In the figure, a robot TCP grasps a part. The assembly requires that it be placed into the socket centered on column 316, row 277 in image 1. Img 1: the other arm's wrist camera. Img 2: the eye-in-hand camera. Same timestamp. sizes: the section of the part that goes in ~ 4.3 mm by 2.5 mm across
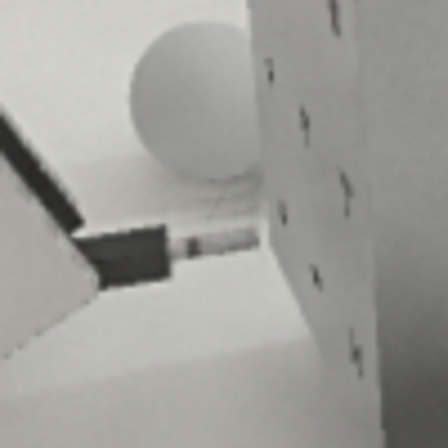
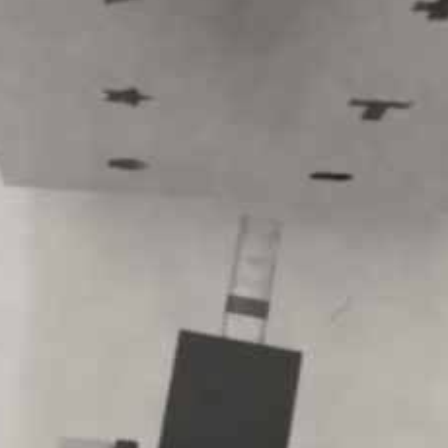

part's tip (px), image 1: (258, 236)
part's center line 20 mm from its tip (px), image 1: (114, 260)
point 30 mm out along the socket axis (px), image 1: (95, 314)
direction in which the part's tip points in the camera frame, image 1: [0.99, -0.16, 0.03]
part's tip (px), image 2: (262, 220)
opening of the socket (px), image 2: (331, 176)
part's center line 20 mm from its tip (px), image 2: (228, 418)
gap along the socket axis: 6.2 mm
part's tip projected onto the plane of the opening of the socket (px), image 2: (263, 162)
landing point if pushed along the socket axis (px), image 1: (302, 229)
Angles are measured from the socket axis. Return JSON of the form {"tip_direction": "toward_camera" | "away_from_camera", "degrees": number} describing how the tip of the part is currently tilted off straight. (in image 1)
{"tip_direction": "toward_camera", "degrees": 8.2}
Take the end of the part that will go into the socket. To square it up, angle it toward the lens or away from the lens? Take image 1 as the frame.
Away from the lens
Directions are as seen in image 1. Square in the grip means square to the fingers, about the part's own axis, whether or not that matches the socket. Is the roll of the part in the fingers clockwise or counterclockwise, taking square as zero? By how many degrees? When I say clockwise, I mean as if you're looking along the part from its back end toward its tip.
Hard to tell from this view: somewhere between 0.0° and 29.0° counterclockwise. A closer look or another angle would help.
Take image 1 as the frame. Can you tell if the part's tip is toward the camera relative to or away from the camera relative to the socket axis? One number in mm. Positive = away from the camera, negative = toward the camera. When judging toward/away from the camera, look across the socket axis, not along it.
5.1
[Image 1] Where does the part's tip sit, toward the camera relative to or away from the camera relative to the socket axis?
away
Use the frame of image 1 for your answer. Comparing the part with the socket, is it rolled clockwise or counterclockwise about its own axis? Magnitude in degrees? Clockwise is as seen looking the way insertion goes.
Hard to tell from this view: somewhere between 1.0° counterclockwise and 29.0° counterclockwise. I'd look again from closer, or from another side.
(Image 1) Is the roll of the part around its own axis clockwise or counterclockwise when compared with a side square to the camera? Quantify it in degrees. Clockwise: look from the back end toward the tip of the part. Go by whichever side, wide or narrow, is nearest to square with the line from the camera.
Unclear from this view: probably between 72.0° clockwise and 6.0° clockwise. I'd look again from closer, or from another side.
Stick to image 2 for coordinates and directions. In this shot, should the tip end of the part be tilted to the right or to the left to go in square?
It should be tilted to the left.
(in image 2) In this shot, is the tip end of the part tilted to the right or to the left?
It's tilted to the right.
